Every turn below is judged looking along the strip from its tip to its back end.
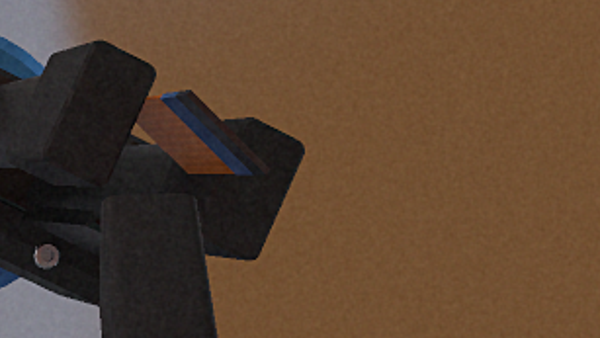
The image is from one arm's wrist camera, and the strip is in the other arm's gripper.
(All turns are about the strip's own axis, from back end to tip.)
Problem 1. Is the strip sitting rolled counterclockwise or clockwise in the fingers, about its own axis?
Clockwise
